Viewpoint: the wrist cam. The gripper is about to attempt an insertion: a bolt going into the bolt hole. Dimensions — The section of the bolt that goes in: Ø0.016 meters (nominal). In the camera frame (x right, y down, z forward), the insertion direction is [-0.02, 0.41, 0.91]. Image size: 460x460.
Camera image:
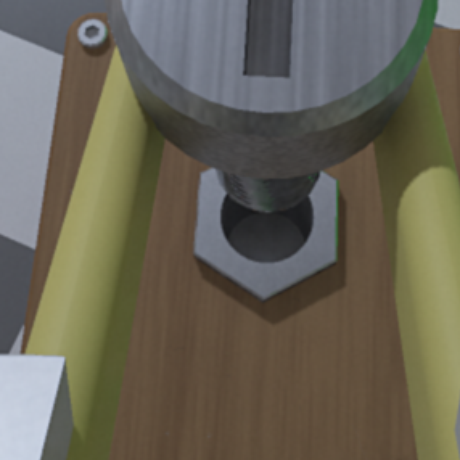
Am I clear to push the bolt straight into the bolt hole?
Yes. It's lined up and straight, so slide it straight in.
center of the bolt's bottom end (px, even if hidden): (268, 160)
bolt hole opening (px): (267, 215)
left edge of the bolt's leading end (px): (219, 160)
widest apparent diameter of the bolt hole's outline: 94 px
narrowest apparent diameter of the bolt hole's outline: 92 px
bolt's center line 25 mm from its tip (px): (269, 102)
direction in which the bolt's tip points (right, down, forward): [-0.01, 0.41, 0.91]
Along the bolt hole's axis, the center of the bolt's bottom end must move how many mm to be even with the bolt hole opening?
Hard to tell from nearly end-on: roughly 29 to 47 mm. A look from the side would settle it.
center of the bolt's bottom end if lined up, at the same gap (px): (268, 160)
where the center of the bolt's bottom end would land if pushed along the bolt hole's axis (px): (267, 215)
